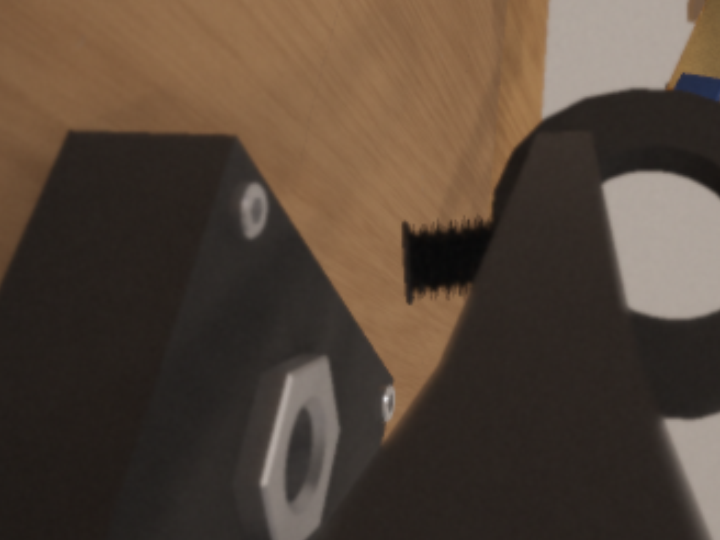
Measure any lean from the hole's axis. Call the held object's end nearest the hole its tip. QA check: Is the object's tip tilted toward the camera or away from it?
The tip is tilted 13.2° toward the camera.

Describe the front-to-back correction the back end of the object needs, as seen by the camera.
Leaning toward the camera

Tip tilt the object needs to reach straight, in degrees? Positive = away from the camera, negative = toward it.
+13.2°

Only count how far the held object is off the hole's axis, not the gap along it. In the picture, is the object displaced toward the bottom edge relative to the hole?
No

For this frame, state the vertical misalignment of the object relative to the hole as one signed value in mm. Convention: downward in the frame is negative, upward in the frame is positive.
+21.5 mm

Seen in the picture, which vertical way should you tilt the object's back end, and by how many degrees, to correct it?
Down, 8.8°

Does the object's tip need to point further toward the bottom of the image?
No

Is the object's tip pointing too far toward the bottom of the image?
Yes
